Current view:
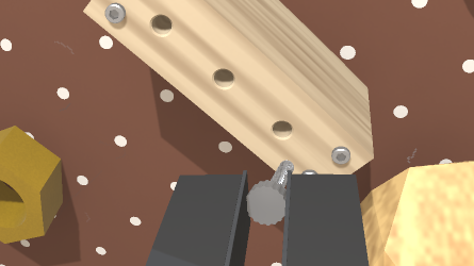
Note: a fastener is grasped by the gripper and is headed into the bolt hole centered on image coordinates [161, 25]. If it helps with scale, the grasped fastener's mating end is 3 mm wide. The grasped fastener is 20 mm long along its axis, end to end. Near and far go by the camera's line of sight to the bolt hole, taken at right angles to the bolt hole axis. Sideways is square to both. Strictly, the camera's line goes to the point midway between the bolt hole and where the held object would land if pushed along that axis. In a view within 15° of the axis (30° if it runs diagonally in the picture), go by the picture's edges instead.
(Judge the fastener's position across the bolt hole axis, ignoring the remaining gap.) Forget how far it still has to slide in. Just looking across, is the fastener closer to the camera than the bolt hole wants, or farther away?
farther away

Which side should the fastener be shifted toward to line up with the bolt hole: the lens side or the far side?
the lens side

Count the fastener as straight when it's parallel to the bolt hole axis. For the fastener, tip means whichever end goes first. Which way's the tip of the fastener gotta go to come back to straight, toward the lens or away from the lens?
Toward

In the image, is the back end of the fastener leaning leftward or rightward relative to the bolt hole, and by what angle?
Leftward, 11°

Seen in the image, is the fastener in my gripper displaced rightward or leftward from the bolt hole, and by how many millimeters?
Rightward, 32.8 mm
